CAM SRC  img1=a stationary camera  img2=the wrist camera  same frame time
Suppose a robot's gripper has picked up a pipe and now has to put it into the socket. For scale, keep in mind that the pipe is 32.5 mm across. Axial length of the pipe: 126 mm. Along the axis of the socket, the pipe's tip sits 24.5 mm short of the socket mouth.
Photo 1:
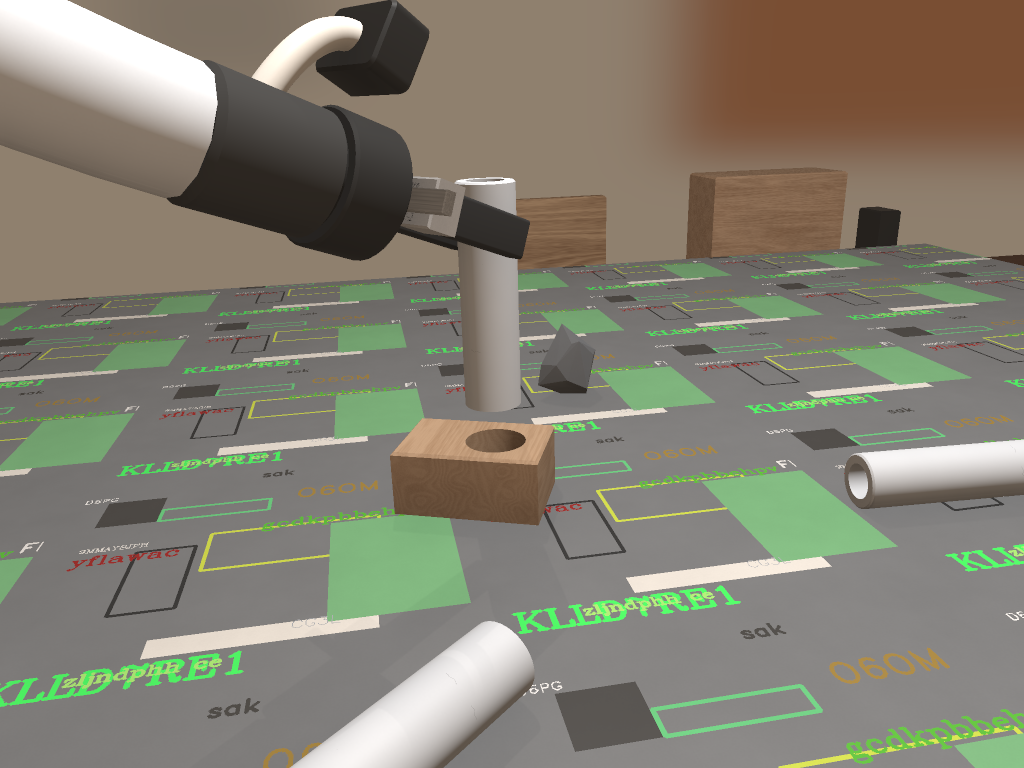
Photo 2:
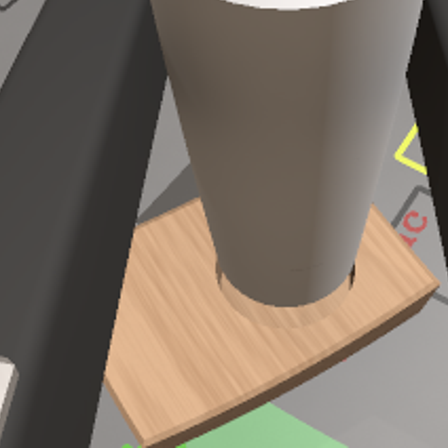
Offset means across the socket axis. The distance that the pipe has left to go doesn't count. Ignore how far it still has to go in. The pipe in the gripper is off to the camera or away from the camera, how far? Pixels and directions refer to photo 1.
To the camera, 0.9 mm.
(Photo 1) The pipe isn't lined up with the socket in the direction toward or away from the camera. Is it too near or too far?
Too near
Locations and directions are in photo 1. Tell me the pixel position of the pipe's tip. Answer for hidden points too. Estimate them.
[493, 402]
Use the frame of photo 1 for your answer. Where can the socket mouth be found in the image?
[495, 440]
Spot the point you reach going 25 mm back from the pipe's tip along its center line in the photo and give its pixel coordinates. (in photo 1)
[491, 361]
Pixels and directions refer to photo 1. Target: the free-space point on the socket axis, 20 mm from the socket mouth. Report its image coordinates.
[494, 408]
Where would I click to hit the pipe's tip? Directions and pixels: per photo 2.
[286, 244]
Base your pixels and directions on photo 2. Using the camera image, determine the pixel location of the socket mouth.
[285, 266]
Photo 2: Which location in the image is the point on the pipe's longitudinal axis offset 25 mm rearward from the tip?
[286, 211]
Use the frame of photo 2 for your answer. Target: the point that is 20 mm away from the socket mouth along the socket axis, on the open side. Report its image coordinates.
[285, 246]
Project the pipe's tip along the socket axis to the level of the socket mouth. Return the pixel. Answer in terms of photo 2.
[286, 269]
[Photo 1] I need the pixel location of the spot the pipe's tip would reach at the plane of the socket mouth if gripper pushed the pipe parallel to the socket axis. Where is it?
[494, 441]
